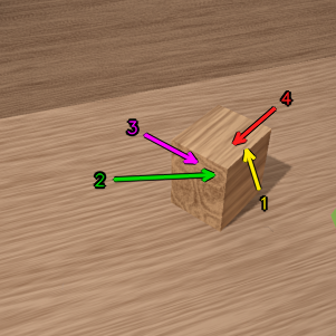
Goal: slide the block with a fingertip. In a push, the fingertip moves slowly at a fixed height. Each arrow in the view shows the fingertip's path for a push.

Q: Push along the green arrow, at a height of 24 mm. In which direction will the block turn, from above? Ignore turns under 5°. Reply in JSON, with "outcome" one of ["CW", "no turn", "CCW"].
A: {"outcome": "CCW"}
